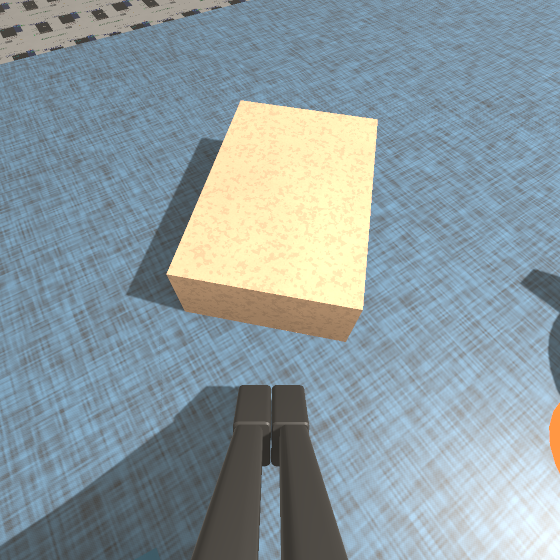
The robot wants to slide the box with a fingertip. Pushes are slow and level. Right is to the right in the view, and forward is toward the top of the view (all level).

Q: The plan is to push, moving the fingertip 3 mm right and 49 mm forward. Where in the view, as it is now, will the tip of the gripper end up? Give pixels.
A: (280, 283)

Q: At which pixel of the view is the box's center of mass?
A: (287, 208)

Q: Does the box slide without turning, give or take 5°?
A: Yes.

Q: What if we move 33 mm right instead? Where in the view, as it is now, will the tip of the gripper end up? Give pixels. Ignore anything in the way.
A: (365, 404)

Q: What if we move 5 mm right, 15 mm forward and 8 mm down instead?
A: (284, 370)

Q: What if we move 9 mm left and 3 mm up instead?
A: (244, 402)

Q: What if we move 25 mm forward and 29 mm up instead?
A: (272, 304)
